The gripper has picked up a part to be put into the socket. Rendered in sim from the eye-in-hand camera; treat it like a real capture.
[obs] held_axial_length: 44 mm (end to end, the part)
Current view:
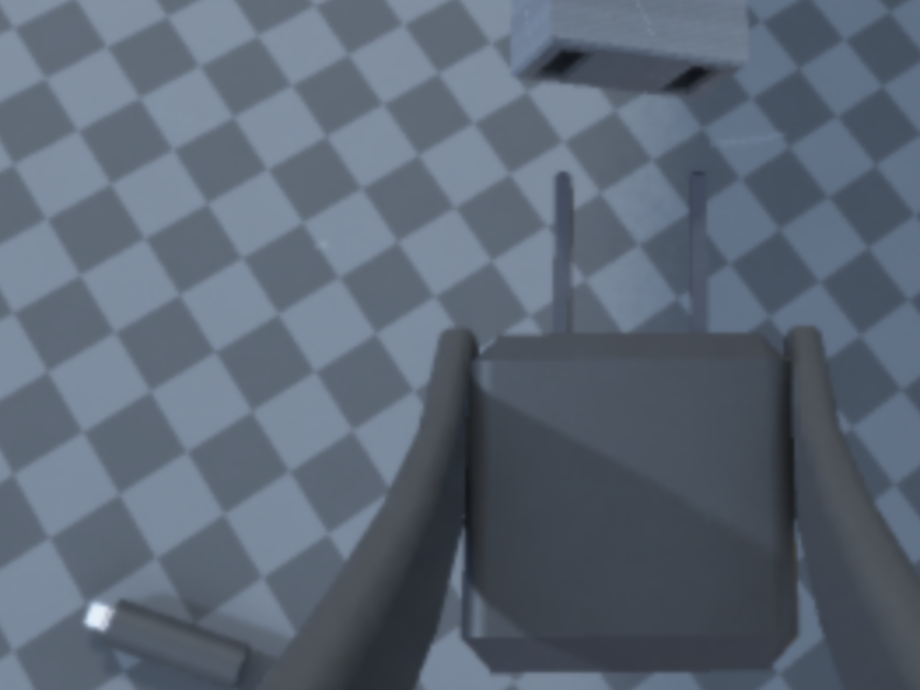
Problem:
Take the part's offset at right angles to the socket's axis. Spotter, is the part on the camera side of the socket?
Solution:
No
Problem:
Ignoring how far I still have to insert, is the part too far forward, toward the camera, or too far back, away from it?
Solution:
It's too far back.
